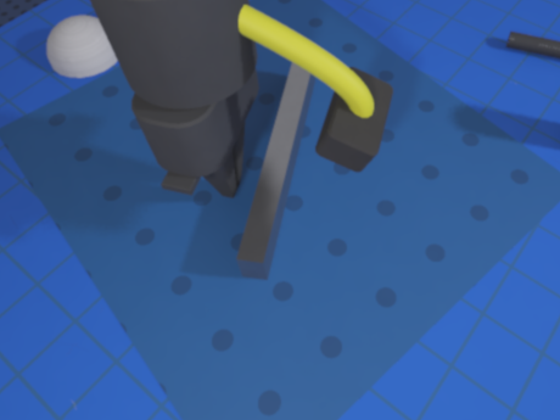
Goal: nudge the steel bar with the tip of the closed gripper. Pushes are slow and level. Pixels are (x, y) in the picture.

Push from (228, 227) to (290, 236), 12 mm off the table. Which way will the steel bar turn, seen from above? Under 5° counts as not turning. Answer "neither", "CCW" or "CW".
CCW
